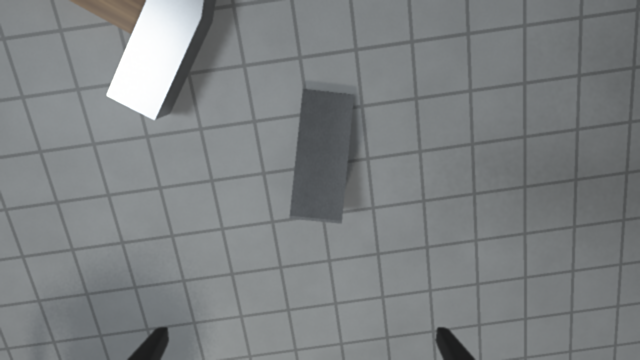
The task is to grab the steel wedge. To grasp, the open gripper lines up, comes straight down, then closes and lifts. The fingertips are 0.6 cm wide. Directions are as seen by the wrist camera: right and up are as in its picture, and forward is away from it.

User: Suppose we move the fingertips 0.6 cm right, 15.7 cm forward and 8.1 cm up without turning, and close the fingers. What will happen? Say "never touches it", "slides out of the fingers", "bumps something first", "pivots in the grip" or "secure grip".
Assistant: never touches it
